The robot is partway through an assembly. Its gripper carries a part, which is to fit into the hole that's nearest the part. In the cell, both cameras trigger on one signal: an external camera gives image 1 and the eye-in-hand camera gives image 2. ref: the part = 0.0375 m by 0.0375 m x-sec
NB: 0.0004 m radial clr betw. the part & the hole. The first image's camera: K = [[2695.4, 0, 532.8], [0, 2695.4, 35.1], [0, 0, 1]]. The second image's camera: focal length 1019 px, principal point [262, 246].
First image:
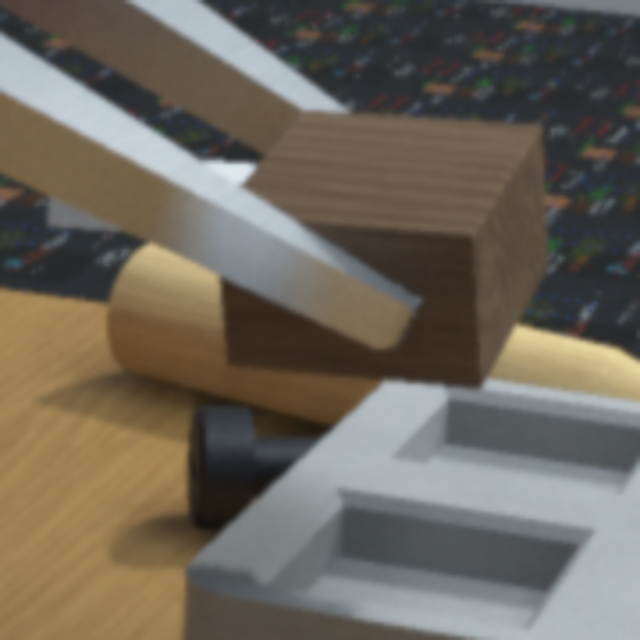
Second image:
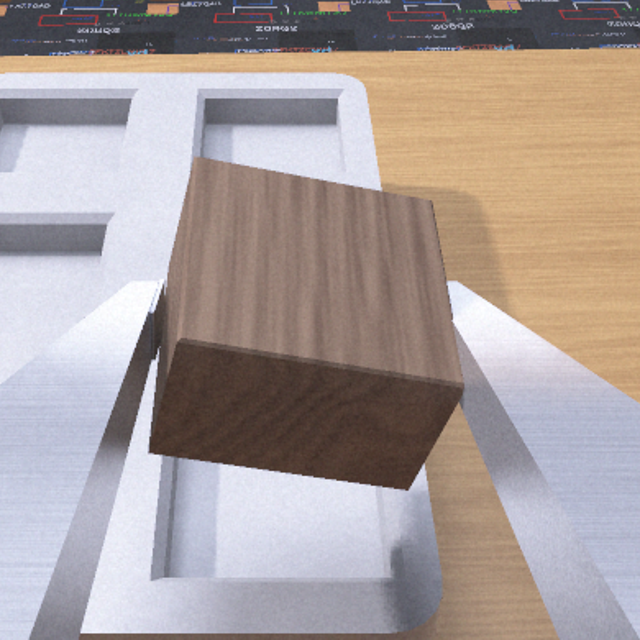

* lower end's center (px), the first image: [392, 317]
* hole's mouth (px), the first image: [426, 554]
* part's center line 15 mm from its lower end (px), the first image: [386, 225]
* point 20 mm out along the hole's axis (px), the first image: [435, 425]
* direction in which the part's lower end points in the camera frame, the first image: [0.04, 0.93, 0.37]
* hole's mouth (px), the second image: [276, 478]
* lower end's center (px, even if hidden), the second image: [279, 372]
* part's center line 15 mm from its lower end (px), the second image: [303, 305]
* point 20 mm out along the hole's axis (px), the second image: [277, 403]
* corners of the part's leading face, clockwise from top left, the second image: [170, 270], [383, 306], [404, 489], [150, 453]
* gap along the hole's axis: 35.3 mm
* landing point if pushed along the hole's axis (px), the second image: [277, 513]
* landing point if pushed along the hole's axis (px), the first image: [377, 546]

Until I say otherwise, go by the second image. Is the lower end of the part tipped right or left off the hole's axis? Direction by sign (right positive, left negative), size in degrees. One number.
-13

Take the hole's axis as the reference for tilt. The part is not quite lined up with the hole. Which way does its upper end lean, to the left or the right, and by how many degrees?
To the right, 13°

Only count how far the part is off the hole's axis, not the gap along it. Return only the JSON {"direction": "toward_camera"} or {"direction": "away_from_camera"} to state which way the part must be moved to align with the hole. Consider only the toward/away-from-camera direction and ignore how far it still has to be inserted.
{"direction": "away_from_camera"}

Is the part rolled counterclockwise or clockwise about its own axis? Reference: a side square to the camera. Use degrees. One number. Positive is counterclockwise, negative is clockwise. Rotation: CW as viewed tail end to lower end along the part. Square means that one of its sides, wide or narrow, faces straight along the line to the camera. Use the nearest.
16

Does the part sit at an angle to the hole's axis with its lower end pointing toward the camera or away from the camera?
away

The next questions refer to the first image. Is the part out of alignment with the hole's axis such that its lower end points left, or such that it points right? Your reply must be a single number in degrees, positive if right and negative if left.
7
